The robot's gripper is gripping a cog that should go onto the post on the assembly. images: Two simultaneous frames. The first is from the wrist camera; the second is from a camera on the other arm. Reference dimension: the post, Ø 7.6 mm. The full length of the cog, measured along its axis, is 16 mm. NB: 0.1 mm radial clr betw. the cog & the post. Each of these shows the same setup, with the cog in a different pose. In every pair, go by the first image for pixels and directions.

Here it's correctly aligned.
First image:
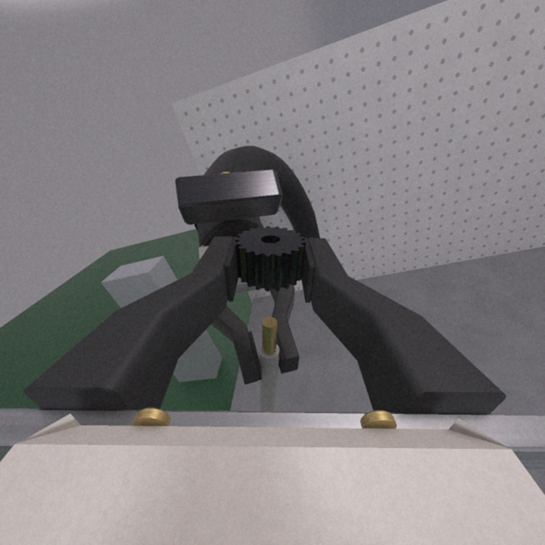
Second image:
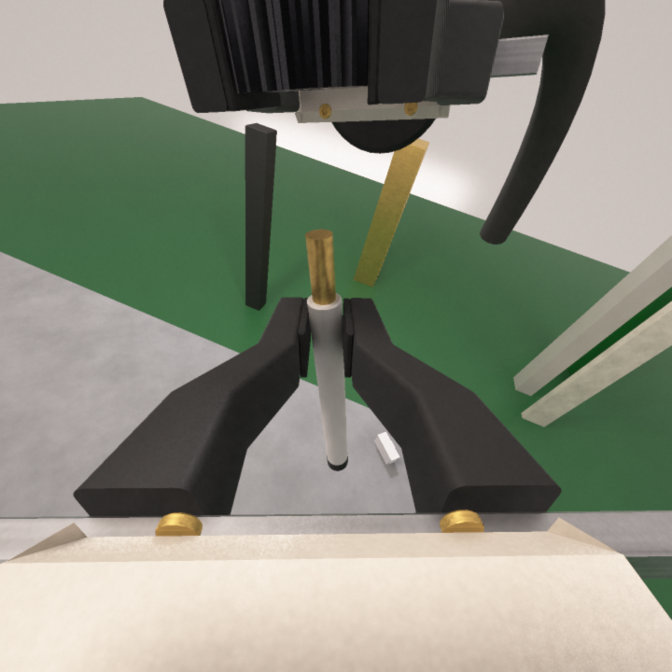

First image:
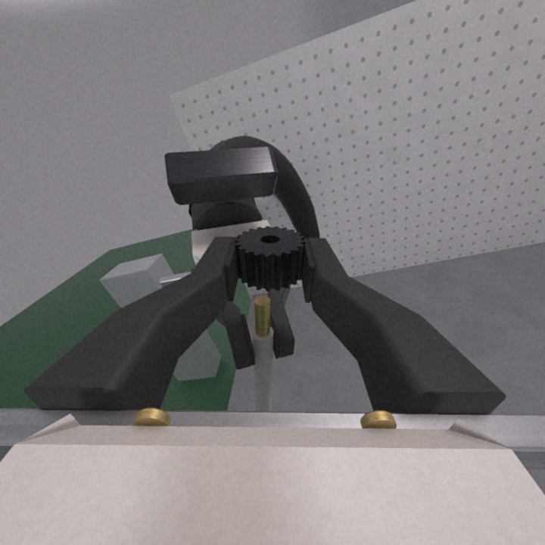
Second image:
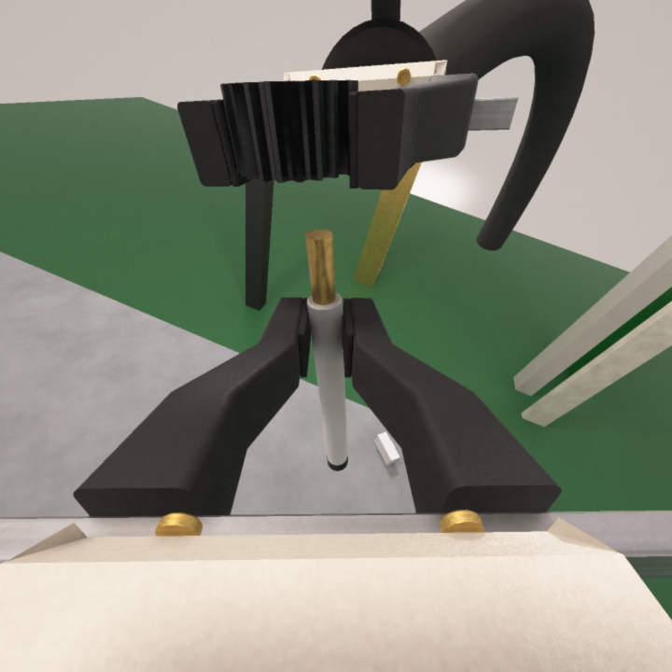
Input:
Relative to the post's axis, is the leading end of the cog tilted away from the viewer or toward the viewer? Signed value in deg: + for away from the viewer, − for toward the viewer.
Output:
0
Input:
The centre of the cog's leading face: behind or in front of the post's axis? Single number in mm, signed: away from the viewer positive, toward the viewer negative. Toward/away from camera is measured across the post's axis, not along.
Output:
0.2
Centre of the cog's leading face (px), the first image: (270, 272)
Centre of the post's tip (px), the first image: (262, 300)

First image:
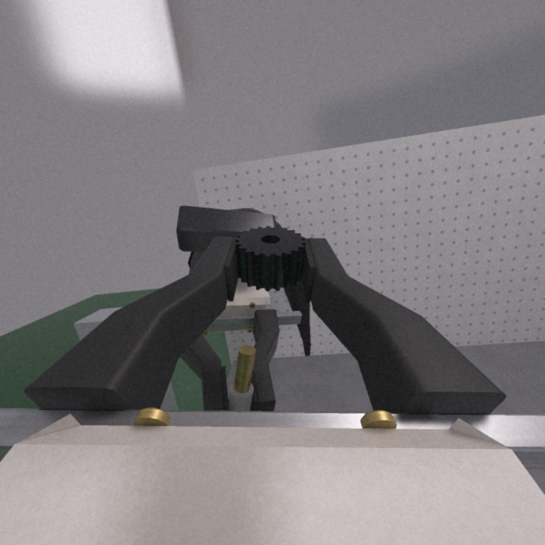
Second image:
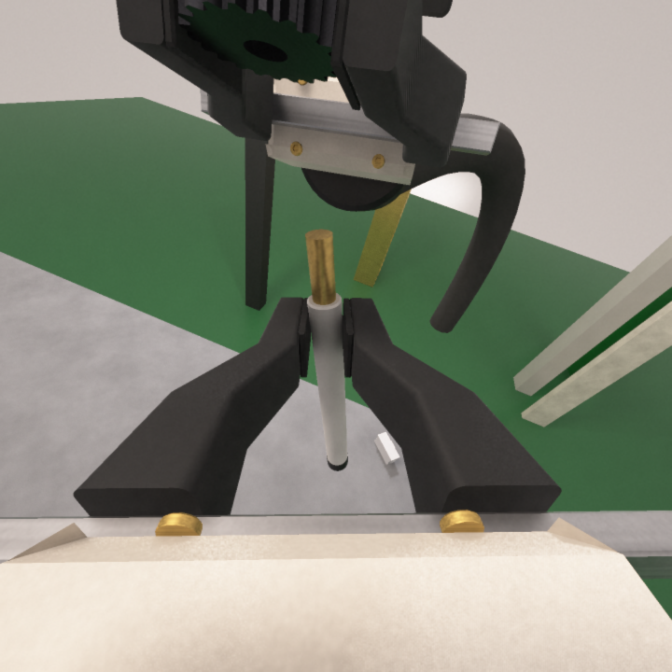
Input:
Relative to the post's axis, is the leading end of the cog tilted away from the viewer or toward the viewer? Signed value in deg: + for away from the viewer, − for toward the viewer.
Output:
17
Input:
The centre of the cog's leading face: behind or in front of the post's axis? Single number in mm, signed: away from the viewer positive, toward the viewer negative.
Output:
7.0
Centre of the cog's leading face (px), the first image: (270, 272)
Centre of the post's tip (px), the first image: (247, 349)

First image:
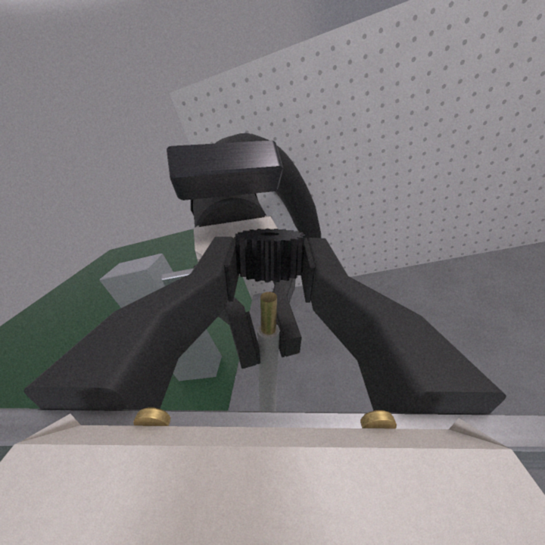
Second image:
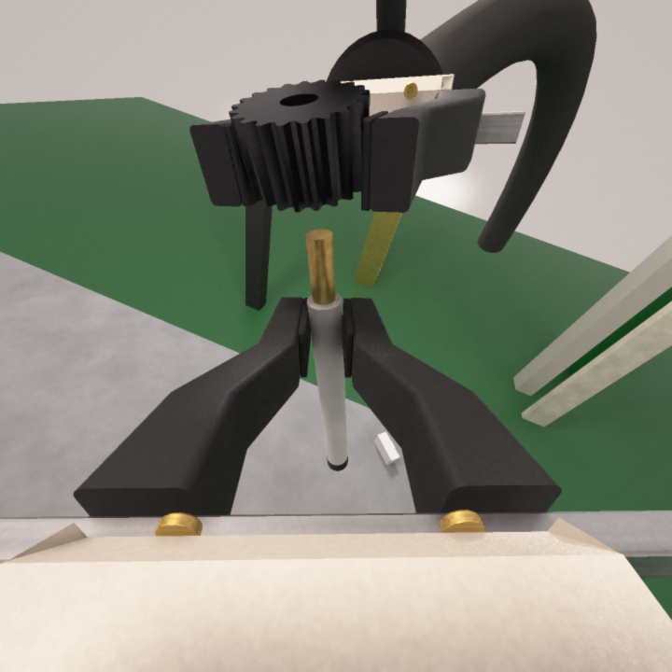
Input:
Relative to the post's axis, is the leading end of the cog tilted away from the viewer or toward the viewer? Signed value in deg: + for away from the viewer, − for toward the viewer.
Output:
-13
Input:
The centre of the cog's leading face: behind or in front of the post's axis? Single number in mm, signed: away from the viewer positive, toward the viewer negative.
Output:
1.4
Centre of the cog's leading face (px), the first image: (269, 270)
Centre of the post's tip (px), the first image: (268, 296)
